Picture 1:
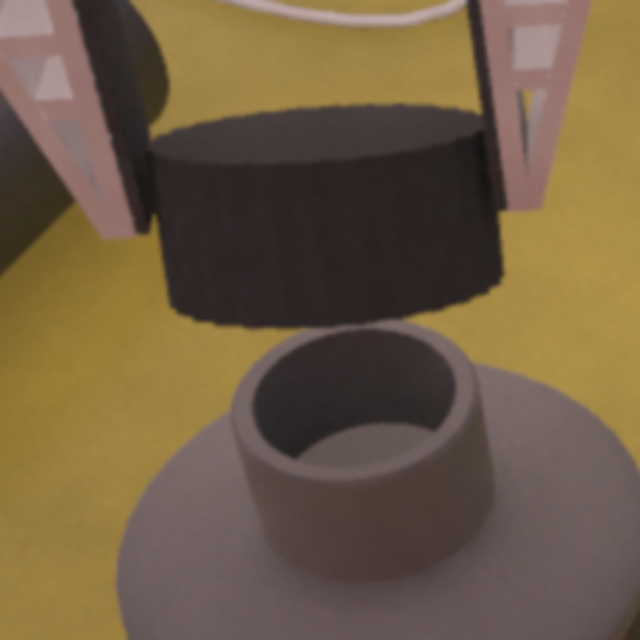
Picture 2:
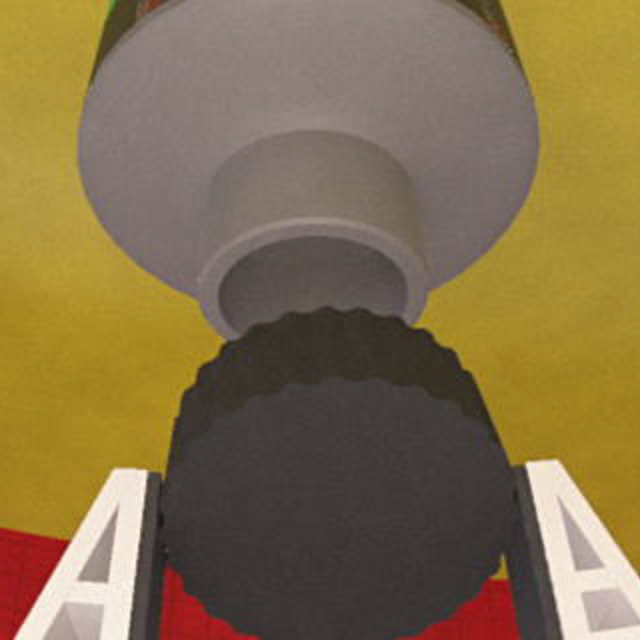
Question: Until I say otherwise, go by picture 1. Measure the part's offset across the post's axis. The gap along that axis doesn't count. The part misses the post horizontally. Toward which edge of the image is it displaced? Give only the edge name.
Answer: right
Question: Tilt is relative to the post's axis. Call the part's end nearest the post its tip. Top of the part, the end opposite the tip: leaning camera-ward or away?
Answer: Away
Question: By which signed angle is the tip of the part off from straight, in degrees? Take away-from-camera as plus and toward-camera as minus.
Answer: -26°
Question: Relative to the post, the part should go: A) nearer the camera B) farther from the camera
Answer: B
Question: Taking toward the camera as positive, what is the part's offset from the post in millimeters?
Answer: 4.2 mm
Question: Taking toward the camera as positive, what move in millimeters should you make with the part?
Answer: -4.2 mm
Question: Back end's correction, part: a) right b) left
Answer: b
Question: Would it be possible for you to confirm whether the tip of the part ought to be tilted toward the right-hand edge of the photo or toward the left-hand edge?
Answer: It ought to be tilted toward the right-hand edge.
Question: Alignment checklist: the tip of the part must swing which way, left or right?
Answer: right
